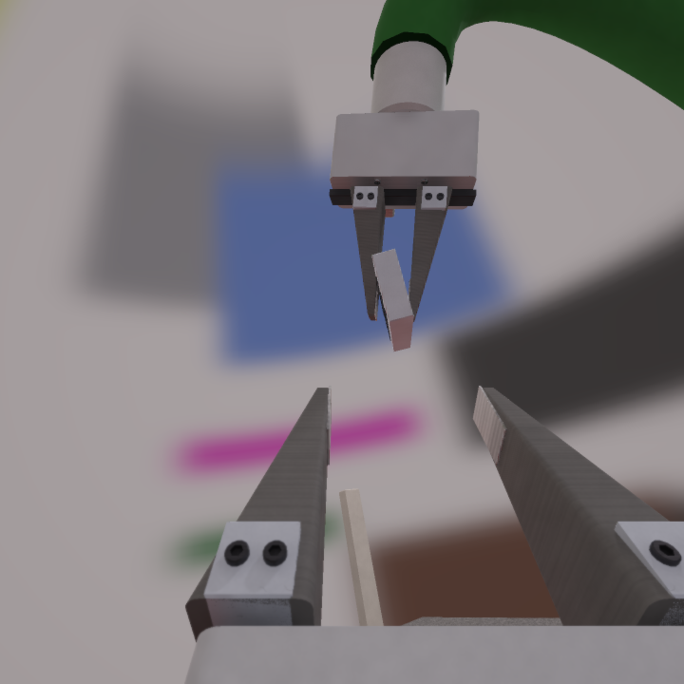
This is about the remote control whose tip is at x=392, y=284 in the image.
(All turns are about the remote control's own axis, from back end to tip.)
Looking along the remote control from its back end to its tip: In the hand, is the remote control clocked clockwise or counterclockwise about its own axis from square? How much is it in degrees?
18° clockwise
